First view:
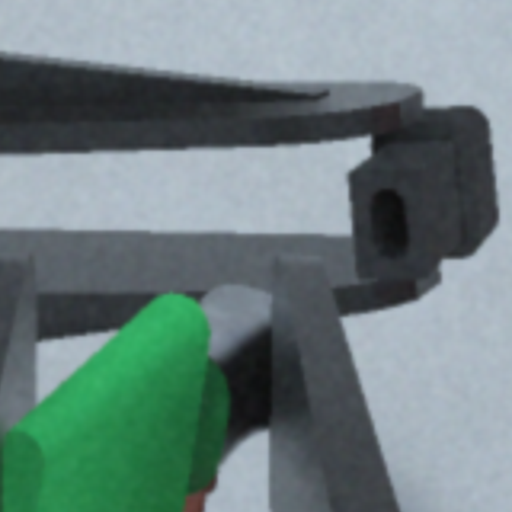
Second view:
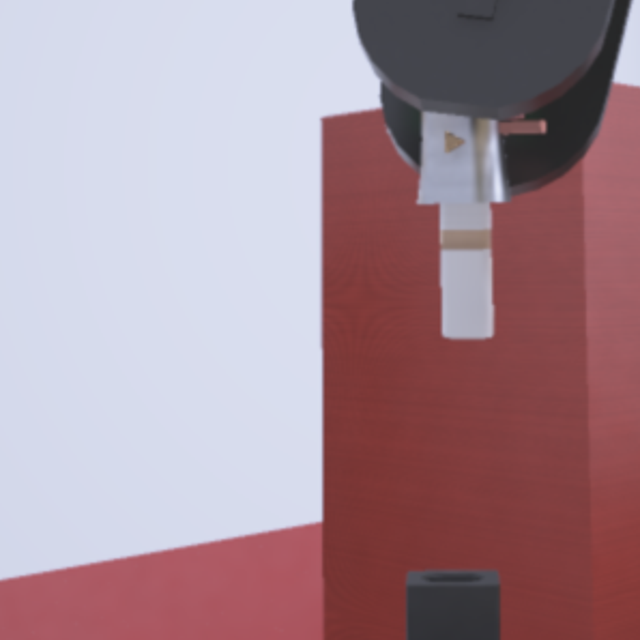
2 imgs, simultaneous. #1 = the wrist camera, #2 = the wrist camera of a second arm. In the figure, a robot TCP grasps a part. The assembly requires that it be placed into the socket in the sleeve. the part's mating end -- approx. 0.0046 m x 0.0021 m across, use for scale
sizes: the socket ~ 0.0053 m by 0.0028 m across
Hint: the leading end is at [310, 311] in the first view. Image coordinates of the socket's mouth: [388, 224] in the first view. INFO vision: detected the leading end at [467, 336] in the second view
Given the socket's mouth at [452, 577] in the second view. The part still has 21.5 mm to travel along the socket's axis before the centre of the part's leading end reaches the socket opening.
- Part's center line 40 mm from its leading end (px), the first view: [41, 499]
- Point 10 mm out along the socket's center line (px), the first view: [357, 252]
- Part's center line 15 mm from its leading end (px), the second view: [464, 171]
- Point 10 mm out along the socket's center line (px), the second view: [452, 464]
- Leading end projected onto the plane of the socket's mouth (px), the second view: [469, 579]
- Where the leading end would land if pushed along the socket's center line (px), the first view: [382, 244]
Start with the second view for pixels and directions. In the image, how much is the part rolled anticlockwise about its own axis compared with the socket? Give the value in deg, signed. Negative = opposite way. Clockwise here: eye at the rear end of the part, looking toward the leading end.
-15
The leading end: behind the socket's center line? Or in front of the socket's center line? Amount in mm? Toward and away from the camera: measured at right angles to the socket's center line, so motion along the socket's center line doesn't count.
In front, 0.6 mm
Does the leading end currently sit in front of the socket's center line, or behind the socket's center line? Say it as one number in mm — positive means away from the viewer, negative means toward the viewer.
-0.6
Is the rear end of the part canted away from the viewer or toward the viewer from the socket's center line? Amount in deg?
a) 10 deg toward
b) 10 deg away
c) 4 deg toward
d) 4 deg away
c
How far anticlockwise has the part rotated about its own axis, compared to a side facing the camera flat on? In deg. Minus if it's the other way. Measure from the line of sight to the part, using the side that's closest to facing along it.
-14
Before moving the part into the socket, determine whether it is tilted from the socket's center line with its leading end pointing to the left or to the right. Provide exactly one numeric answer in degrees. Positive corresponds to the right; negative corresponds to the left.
1
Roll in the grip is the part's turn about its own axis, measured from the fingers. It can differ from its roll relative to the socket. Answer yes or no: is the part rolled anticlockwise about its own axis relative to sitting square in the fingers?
No
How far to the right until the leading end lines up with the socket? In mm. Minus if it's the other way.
-1.5
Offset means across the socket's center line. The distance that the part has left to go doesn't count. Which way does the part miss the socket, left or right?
right
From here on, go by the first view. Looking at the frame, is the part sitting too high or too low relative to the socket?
Too low
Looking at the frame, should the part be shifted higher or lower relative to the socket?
Higher
